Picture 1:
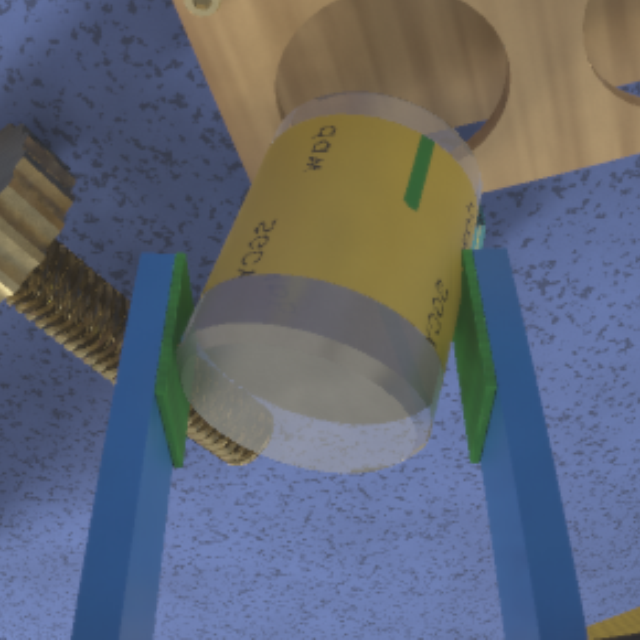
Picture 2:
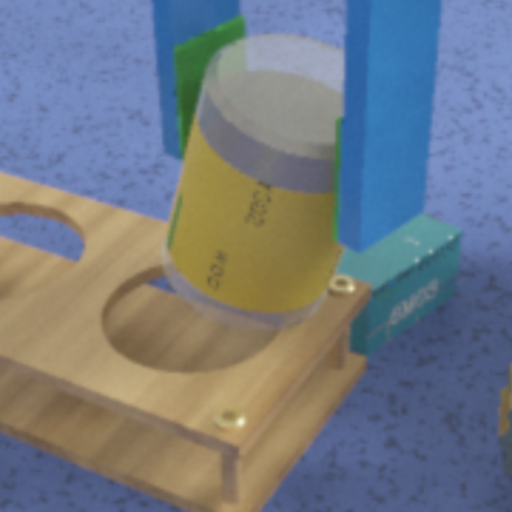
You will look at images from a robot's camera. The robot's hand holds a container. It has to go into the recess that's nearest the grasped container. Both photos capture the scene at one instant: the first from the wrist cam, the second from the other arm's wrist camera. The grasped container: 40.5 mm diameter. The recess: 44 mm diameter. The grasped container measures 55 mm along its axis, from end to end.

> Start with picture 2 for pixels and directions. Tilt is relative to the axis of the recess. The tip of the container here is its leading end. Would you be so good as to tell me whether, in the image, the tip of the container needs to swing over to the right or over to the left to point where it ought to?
It needs to swing 14.2° over to the right.

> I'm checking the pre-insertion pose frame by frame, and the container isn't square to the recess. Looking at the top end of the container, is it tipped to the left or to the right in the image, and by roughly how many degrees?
To the right, about 14.2°

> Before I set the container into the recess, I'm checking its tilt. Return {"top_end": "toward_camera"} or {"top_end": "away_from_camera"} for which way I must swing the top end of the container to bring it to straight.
{"top_end": "away_from_camera"}

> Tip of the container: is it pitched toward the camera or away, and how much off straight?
Away, 8.5°

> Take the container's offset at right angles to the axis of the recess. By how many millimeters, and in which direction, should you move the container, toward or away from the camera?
7 mm toward the camera

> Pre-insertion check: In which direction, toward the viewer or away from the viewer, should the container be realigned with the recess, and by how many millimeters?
Toward the viewer, 7 mm

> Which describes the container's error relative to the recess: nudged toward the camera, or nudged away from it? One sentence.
It's nudged away from the camera.

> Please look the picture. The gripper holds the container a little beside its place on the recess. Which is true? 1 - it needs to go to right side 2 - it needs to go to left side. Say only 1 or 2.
2

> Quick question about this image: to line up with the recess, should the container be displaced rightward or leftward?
It should be displaced leftward.

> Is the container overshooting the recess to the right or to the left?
right
